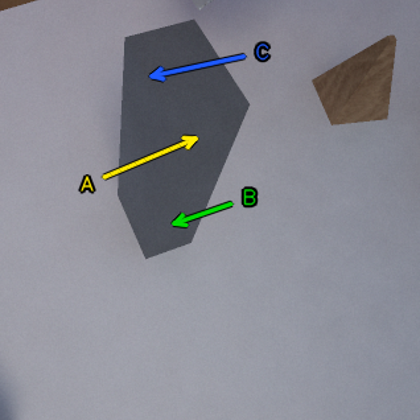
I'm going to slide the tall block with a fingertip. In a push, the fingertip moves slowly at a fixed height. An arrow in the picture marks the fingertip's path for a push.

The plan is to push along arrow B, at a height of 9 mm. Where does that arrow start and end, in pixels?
From (230, 204) to (174, 223)

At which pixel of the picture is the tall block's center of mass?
(165, 162)

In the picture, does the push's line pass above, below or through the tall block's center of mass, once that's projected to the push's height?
Below it

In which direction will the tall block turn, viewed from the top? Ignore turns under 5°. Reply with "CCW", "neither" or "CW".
CW
